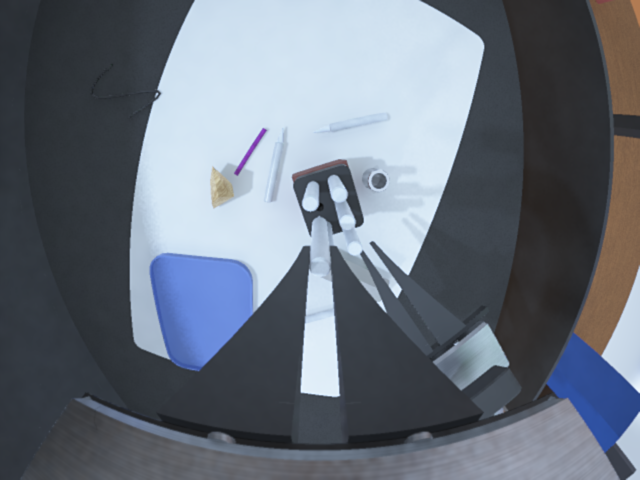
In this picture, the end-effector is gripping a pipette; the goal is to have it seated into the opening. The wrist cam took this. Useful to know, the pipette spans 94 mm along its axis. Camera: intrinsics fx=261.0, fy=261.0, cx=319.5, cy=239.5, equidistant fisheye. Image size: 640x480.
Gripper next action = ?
It's lined up and straight, so guide it straight in.
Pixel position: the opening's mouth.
(319, 207)
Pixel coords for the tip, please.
(319, 217)
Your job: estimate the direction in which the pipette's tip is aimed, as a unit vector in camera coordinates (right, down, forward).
[0.00, -0.35, 0.94]
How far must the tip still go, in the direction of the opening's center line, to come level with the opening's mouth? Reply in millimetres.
Unclear from nearly end-on: probably 20 to 46 mm. A side view would help.
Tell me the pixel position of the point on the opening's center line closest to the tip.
(319, 217)
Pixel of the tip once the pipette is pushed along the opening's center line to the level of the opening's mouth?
(319, 206)
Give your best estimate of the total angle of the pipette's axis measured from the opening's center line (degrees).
0°
